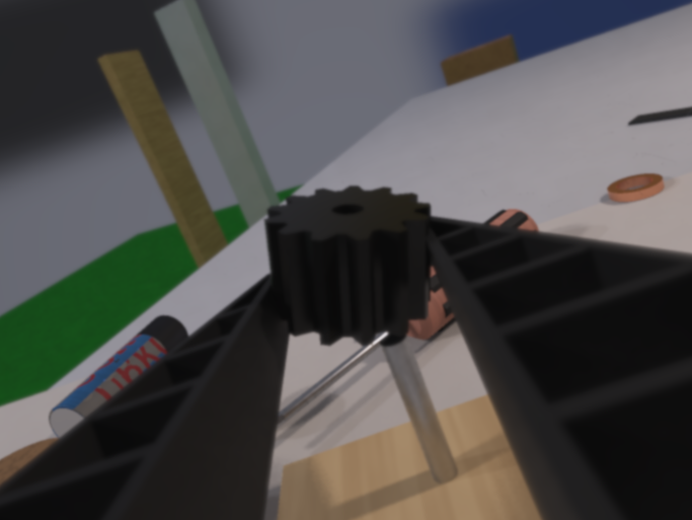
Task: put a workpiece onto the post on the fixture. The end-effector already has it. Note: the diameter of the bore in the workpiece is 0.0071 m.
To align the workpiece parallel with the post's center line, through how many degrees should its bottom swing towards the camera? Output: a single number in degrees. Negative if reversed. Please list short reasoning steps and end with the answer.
If it were straight, the workpiece would be seen about 68° from end-on
It's seen about 62° from end-on
Its rear end leans 68 - 62 = 6° towards the camera, so its bottom points away from the camera
=> 6
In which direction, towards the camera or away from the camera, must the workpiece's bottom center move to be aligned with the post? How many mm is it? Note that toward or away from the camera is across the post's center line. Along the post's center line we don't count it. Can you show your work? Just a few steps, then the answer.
Bottom at (352, 304), post at (393, 338)
Gap along the axis ≈ 5.7 mm
Pushed straight on, it lands at (361, 324)
Its miss has a component of 24.6 px away from the camera
Scale that way ≈ 1.96 px/mm
Offset = 24.6 / 1.96 = 12.6 mm
=> towards, 12.6 mm
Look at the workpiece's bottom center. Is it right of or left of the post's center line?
left
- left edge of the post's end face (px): (379, 344)
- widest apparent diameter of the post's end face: 29 px
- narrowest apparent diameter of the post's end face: 13 px
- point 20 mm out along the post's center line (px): (361, 256)
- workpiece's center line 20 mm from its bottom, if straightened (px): (321, 226)
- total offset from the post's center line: 13.7 mm
